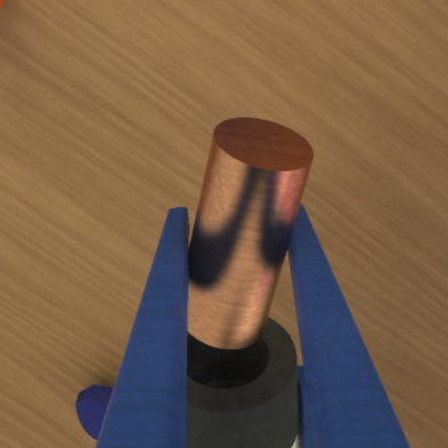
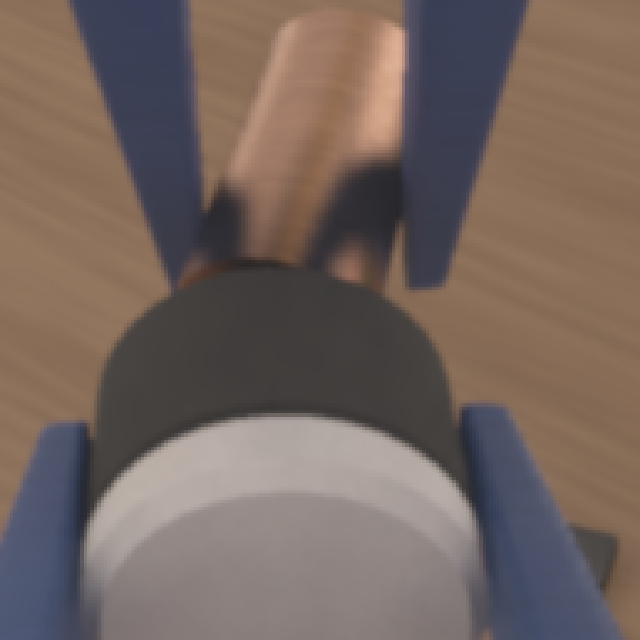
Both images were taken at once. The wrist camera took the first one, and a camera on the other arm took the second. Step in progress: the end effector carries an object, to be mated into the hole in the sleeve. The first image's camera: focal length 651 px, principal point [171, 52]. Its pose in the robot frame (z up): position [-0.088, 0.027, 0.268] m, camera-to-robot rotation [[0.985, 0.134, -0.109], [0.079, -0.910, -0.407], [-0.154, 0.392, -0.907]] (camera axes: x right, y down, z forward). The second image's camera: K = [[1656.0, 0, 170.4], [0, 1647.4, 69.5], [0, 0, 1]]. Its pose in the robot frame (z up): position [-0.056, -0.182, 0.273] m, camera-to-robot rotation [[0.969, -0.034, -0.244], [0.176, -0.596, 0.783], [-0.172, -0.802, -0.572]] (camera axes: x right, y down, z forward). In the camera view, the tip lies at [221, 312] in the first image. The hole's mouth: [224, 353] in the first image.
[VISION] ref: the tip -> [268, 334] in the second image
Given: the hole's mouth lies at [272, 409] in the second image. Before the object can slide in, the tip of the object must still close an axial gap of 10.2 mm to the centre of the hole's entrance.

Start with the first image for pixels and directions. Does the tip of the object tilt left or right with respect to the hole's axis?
Left
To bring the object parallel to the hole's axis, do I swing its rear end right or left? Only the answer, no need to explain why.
Left
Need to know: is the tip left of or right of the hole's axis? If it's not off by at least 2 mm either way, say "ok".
ok
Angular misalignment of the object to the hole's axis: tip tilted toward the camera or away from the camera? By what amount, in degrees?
6° away
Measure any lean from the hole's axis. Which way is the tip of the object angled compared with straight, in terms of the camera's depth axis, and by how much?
Away from the camera, 6°
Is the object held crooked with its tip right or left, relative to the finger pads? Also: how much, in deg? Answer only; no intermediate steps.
14° left
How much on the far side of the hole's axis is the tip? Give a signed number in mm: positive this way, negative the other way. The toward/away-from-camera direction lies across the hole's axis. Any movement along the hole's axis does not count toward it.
0.0
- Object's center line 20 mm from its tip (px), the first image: [240, 235]
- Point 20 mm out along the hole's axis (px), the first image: [218, 272]
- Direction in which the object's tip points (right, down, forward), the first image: [-0.16, 0.91, 0.38]
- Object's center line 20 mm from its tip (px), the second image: [310, 198]
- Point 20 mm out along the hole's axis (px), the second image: [265, 270]
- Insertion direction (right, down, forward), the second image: [-0.02, 0.49, -0.87]
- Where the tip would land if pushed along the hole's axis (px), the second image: [272, 409]
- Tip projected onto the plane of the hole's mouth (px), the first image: [224, 353]
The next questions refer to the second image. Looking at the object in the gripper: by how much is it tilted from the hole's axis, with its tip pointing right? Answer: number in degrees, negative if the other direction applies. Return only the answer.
-14
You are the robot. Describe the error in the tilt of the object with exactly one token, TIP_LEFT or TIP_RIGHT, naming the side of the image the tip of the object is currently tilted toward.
TIP_LEFT
